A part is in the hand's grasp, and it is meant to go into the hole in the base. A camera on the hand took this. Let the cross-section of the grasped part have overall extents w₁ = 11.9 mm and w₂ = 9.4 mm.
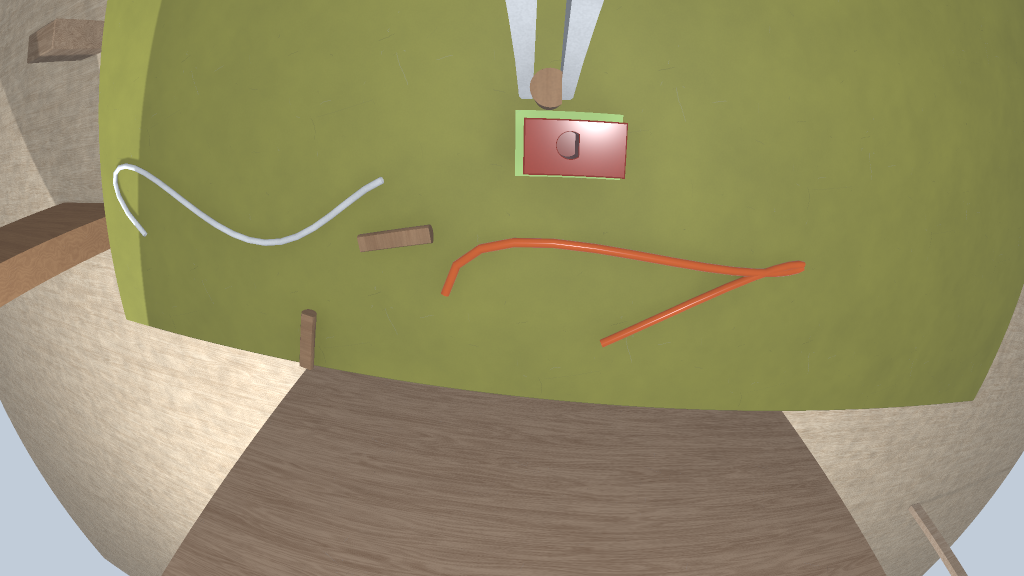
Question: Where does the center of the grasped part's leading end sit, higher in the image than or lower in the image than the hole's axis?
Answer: Higher
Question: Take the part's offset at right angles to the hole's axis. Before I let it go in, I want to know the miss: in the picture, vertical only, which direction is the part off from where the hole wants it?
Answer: Up
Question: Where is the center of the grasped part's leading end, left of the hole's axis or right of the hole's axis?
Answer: Left
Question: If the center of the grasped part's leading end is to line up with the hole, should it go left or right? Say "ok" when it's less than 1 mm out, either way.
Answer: Right
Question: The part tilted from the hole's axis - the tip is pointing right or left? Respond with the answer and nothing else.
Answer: Right
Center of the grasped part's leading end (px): (548, 95)
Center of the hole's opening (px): (570, 145)
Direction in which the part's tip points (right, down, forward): [0.08, -0.40, 0.91]
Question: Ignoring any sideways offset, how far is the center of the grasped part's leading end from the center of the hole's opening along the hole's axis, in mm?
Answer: Unclear from nearly end-on: roughly 0 to 19 mm. A look from the side would settle it.
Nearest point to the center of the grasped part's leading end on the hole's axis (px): (574, 147)
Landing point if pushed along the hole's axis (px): (547, 98)
